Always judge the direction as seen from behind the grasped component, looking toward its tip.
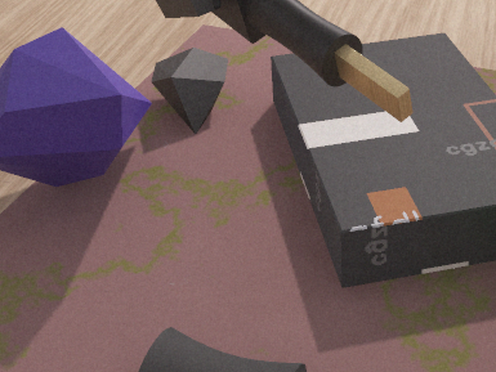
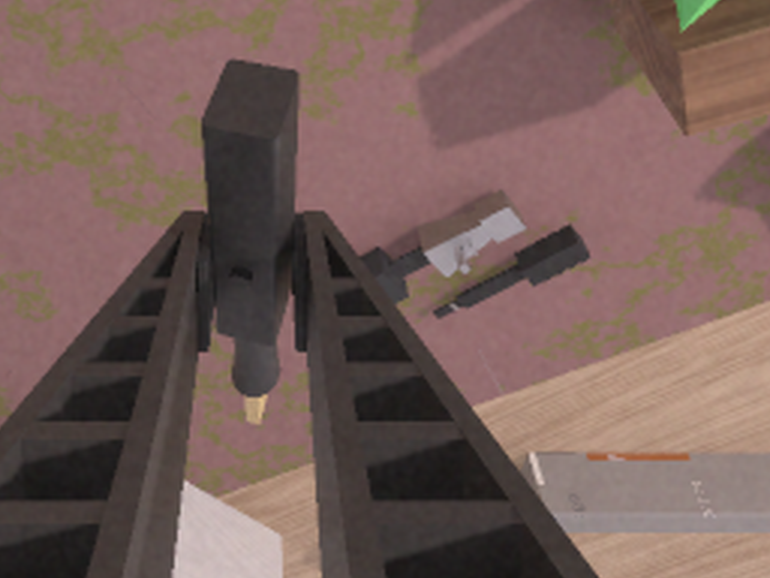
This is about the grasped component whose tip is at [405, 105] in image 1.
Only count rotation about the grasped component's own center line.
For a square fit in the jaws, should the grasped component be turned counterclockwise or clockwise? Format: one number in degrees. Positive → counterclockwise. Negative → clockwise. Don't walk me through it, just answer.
15

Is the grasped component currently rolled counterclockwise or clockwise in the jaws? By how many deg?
Clockwise, 15°
